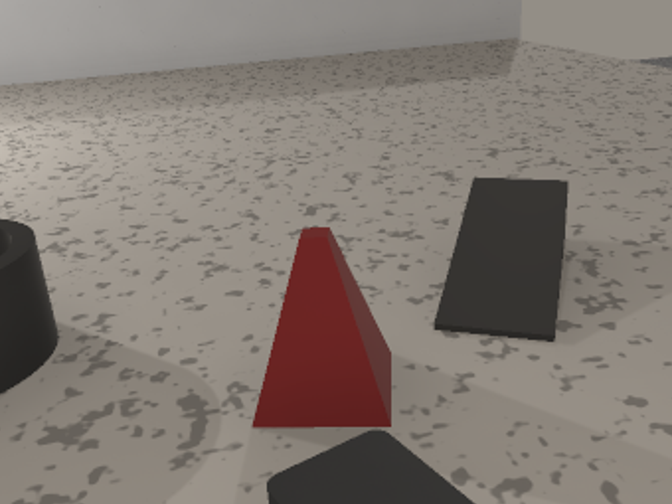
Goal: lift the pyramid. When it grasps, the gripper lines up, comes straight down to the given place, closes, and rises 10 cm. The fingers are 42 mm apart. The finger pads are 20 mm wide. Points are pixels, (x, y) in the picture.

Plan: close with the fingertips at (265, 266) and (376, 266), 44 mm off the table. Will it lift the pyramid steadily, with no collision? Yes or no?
Yes
